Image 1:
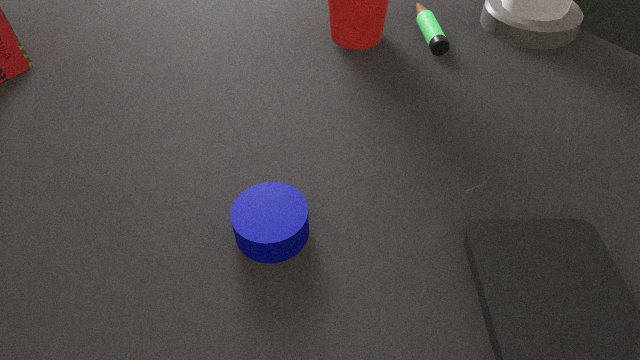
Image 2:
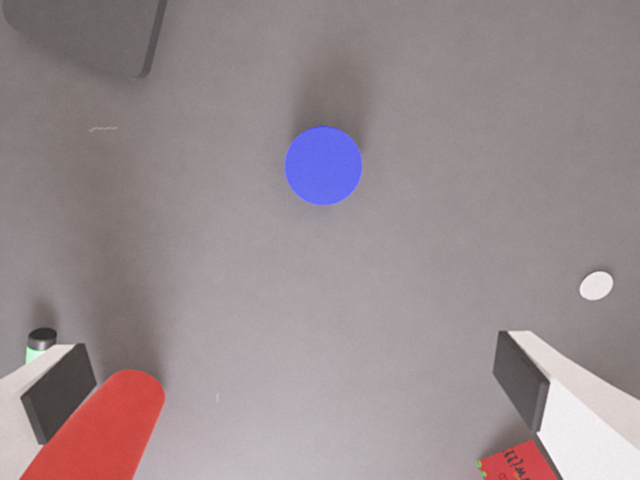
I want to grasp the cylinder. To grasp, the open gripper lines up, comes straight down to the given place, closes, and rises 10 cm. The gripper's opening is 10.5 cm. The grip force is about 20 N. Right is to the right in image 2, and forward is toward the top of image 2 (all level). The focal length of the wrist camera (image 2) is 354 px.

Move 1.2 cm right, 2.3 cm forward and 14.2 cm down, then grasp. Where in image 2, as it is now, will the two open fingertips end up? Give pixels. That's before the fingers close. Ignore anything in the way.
(243, 182) and (413, 176)

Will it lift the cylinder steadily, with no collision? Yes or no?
Yes
